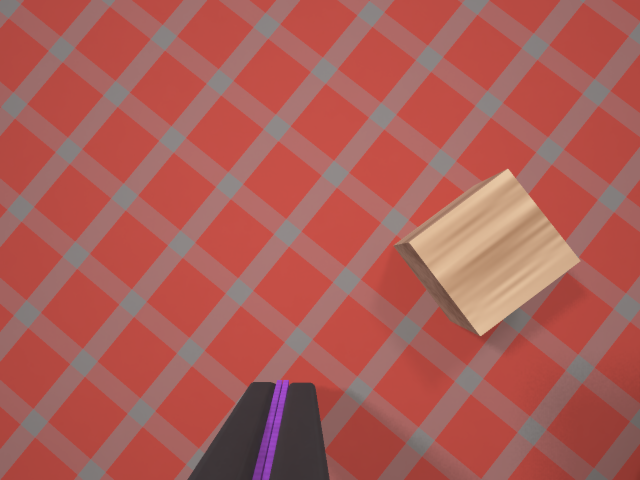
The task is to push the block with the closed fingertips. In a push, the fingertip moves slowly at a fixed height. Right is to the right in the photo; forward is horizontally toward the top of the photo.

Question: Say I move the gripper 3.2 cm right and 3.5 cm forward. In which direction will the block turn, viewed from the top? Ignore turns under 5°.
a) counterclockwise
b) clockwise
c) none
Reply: b
